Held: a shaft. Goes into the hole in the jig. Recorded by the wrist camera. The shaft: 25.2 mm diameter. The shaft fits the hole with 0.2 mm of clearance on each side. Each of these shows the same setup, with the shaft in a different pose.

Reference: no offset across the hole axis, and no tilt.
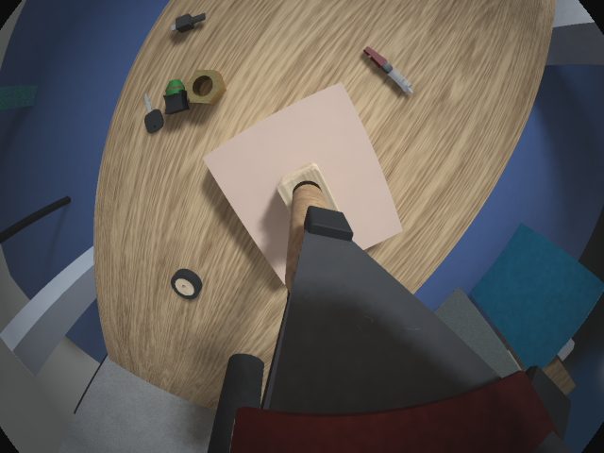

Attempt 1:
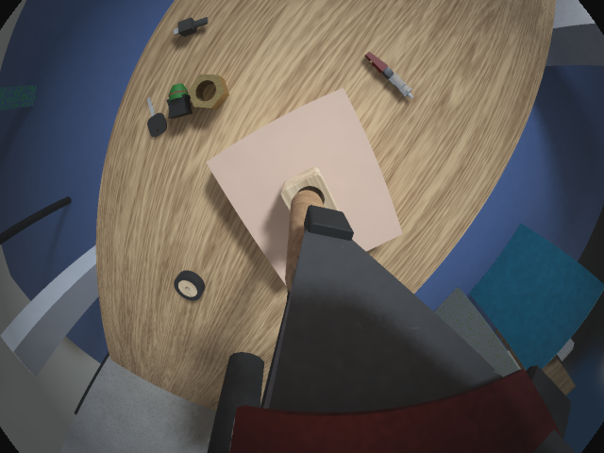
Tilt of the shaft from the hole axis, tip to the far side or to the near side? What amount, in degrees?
3° to the far side

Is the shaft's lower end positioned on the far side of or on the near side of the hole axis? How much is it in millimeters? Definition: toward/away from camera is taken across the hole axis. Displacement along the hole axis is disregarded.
1 mm to the near side

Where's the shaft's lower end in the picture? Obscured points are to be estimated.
(306, 205)

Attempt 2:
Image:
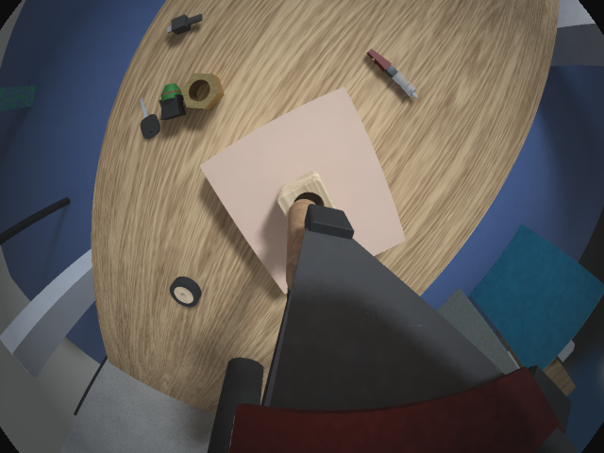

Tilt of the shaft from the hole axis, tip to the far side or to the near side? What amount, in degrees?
7° to the far side

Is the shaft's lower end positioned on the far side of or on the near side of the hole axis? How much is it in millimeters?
5 mm to the far side

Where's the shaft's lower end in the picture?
(303, 214)
